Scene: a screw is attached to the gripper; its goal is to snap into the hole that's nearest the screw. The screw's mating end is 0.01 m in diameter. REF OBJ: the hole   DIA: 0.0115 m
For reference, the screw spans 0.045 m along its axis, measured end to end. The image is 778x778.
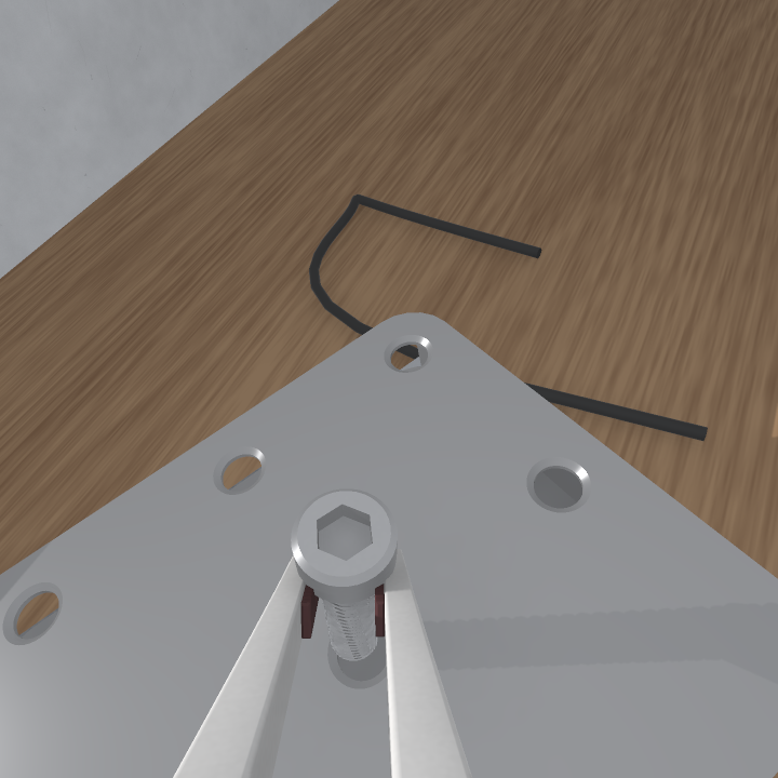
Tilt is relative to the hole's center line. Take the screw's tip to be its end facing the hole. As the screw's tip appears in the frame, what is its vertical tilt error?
Tip tilted down
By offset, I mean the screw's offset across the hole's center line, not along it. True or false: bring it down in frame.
True
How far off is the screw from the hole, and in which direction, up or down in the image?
0.8 mm up
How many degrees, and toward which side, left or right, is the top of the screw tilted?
10 degrees, right
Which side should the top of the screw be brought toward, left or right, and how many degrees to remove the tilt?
Left, 10°
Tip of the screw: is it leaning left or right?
Left.
